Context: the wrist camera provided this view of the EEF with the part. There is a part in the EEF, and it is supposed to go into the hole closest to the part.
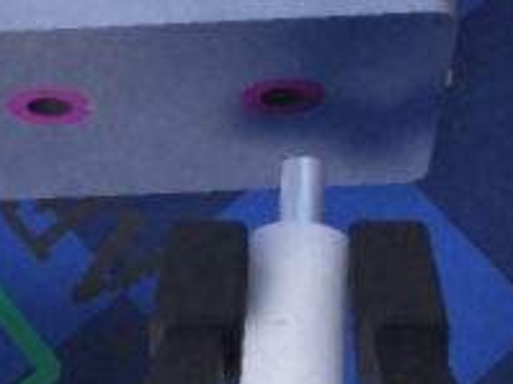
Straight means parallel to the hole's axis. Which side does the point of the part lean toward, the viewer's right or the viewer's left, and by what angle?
The viewer's right, 5.5°
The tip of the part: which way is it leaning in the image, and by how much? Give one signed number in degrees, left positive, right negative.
-5.5°
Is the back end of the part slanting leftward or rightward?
It slants leftward.
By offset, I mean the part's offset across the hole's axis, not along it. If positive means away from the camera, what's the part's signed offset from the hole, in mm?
-7 mm
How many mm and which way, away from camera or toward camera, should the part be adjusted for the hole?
7 mm away from the camera.
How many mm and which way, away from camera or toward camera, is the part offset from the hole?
7 mm toward the camera.
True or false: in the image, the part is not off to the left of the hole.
True
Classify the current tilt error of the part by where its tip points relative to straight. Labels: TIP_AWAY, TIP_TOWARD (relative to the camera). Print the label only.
TIP_AWAY
